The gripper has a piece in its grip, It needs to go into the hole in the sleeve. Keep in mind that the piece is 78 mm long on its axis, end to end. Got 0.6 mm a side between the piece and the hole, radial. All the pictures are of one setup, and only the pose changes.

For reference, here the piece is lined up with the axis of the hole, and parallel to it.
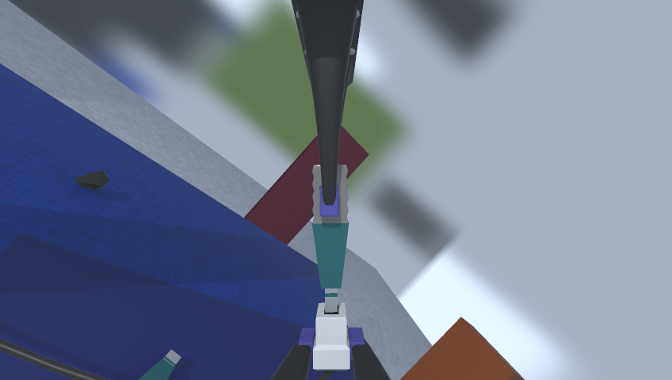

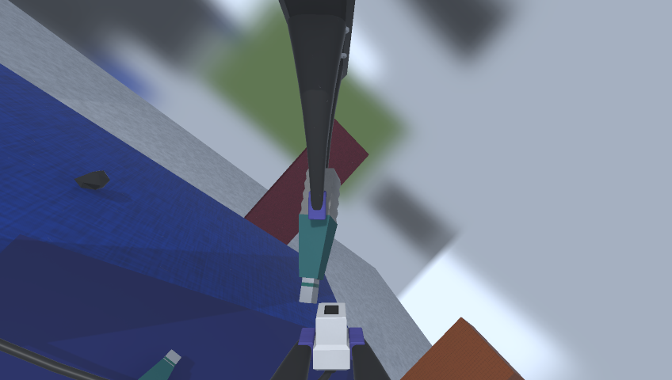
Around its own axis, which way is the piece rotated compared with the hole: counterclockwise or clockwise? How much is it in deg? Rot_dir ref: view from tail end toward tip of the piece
14° clockwise

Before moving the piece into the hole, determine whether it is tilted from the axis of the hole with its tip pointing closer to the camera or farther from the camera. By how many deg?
20° closer

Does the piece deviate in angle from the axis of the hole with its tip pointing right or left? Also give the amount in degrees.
7° left
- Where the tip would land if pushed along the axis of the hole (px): (308, 310)
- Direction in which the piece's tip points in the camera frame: [-0.10, 0.92, -0.37]
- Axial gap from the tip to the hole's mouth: 4.0 mm

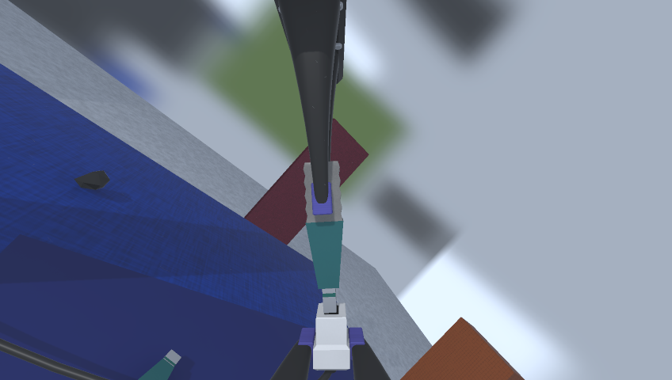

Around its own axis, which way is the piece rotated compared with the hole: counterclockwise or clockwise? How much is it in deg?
0°

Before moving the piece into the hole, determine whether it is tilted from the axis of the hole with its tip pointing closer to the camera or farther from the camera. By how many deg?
0°

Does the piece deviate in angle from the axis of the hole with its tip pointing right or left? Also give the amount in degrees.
3° right

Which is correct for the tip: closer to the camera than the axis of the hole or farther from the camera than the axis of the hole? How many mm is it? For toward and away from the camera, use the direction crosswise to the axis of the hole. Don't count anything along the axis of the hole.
3.6 mm closer
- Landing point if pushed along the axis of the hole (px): (330, 312)
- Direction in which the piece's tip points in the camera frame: [0.06, 1.00, -0.04]
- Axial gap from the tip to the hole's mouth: 2.0 mm

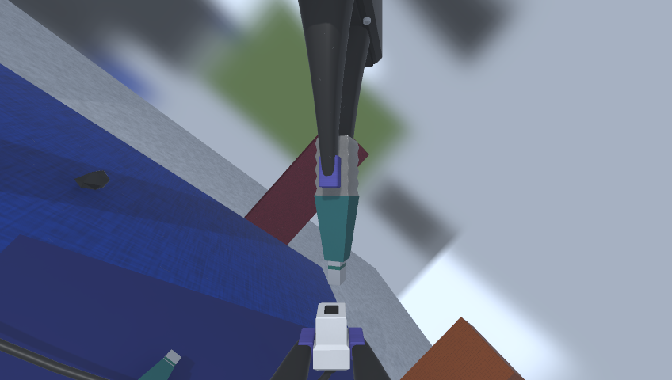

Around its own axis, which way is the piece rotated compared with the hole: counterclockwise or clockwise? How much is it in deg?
20° clockwise

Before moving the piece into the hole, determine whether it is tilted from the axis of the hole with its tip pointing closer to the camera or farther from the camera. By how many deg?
1° farther

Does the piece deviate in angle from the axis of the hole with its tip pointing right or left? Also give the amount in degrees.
1° left

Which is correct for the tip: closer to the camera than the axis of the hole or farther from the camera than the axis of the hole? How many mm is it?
1.2 mm closer
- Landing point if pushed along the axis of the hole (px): (337, 310)
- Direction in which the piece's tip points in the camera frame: [-0.01, 1.00, -0.02]
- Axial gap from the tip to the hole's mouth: 15.3 mm

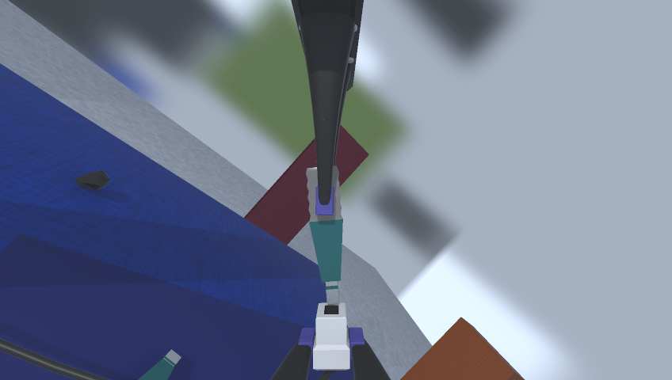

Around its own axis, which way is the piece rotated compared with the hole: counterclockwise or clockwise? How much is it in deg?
0°

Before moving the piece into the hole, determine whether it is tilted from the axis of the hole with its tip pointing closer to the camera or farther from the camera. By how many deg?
2° closer

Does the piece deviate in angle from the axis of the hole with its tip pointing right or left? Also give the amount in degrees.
4° right

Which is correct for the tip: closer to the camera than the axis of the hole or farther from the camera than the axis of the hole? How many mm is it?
9.7 mm farther
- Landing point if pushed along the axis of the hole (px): (333, 302)
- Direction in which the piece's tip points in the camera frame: [0.08, 0.99, -0.07]
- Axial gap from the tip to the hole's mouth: 1.2 mm

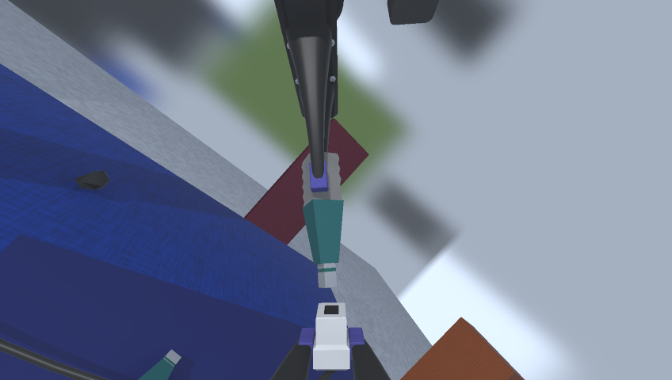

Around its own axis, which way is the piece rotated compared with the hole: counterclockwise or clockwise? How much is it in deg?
25° counterclockwise

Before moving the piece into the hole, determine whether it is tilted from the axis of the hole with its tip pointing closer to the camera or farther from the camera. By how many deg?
16° closer

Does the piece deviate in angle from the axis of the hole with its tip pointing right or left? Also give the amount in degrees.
3° right

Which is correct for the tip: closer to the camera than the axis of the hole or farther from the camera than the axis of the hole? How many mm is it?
0.1 mm closer
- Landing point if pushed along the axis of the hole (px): (327, 309)
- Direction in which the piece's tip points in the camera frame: [0.08, 0.95, -0.30]
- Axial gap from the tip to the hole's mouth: 12.1 mm

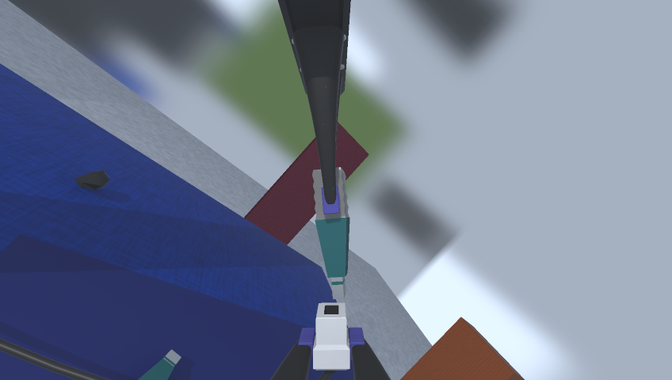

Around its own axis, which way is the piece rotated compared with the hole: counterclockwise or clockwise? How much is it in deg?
8° clockwise

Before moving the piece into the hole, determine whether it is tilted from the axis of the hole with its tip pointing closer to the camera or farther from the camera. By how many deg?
5° closer

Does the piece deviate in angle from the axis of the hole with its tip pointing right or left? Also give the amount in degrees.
4° right

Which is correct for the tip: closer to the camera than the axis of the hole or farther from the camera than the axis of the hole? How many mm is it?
15.9 mm farther
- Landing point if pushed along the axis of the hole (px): (339, 298)
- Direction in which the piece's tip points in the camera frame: [0.08, 0.99, -0.11]
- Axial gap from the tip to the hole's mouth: 1.3 mm

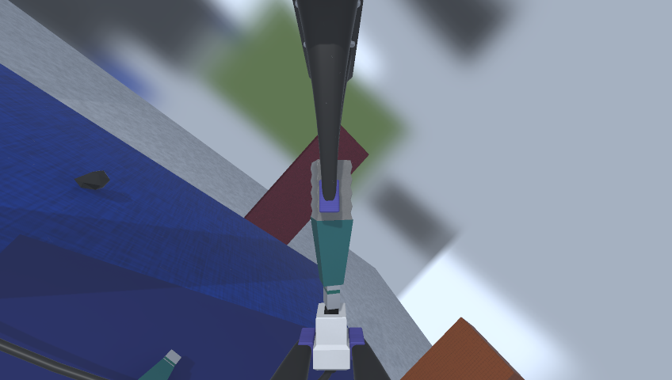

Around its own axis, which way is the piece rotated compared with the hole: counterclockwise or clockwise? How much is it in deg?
15° counterclockwise

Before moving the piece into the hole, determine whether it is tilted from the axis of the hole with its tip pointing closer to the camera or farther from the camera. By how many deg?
3° farther

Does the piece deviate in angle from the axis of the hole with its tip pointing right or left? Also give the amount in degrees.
0°

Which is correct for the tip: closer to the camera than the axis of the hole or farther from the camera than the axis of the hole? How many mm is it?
1.5 mm closer
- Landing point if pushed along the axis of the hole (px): (331, 310)
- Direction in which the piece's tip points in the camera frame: [0.01, 1.00, 0.01]
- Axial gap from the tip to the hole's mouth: 3.1 mm
